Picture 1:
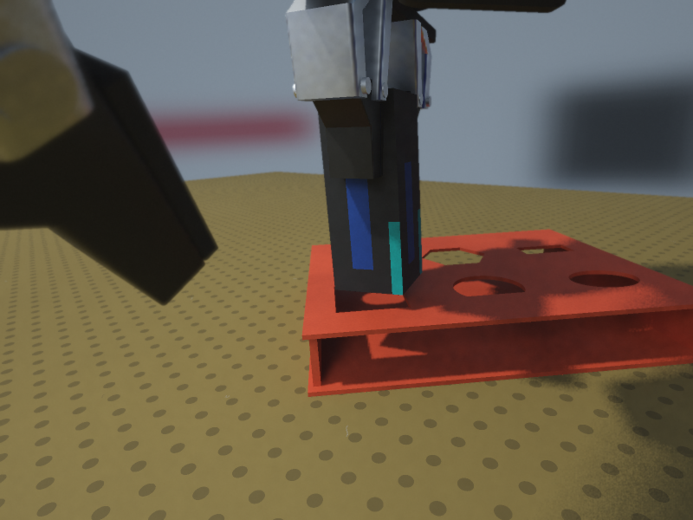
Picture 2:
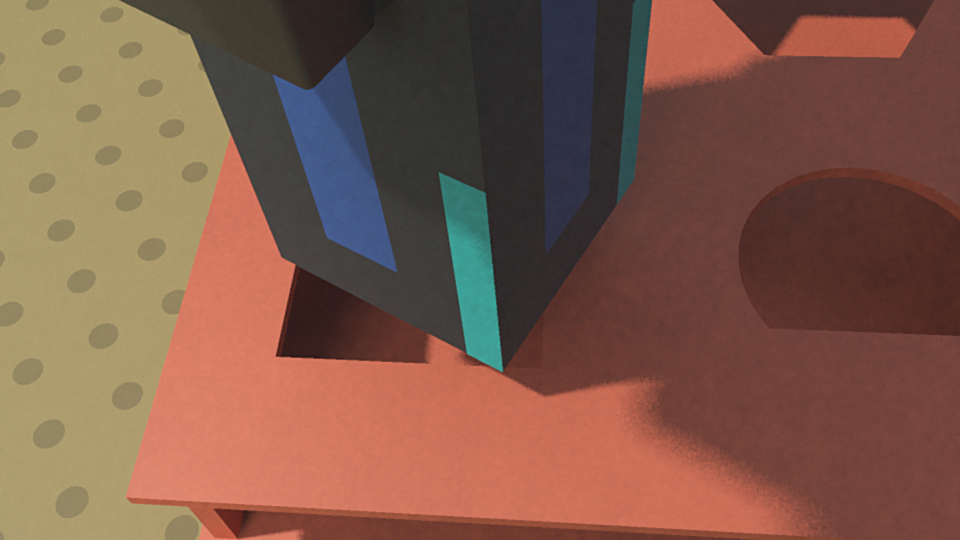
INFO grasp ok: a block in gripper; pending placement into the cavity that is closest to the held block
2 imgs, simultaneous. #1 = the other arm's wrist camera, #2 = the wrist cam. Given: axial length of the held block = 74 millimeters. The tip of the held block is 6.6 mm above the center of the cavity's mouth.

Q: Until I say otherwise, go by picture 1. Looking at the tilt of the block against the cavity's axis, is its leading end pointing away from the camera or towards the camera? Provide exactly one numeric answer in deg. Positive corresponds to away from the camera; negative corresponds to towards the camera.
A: -1
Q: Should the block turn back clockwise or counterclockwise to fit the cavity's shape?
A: counterclockwise
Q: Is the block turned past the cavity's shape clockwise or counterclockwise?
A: clockwise
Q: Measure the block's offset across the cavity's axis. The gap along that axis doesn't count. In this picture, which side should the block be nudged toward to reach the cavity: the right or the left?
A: It should be nudged toward the left.
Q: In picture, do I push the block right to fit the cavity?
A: No
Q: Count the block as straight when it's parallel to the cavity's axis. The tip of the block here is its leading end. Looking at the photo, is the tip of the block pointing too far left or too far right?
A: It's pointing too far right.
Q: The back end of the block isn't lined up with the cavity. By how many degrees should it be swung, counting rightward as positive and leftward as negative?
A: +2°
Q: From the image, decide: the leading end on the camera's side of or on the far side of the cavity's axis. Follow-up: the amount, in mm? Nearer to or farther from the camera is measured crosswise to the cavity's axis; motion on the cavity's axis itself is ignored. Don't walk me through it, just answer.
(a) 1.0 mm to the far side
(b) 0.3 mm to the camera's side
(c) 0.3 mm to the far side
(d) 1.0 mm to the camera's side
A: a
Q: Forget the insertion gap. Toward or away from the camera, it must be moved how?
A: Toward the camera
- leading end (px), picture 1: (380,280)
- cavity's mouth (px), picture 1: (369,296)
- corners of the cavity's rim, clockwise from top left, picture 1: (333,286), (397,281), (410,307), (335,312)
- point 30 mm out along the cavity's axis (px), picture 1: (366,228)
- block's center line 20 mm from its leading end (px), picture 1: (377,235)
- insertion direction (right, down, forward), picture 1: [0.05, 0.95, 0.30]
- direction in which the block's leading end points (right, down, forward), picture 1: [0.08, 0.96, 0.28]
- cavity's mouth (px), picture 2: (421,252)
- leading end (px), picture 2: (460,218)
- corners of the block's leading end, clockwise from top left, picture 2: (426,94), (634,180), (502,372), (281,258)
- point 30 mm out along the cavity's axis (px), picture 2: (391,71)
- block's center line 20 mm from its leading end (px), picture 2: (443,92)
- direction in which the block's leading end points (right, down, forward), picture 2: [0.07, 0.57, 0.82]
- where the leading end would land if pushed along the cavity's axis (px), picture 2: (463,251)
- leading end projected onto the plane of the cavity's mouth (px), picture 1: (380,294)
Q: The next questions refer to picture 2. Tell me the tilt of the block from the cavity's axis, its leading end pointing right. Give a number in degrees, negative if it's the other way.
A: 1
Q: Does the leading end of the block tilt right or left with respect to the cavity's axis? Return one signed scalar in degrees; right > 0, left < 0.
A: 1
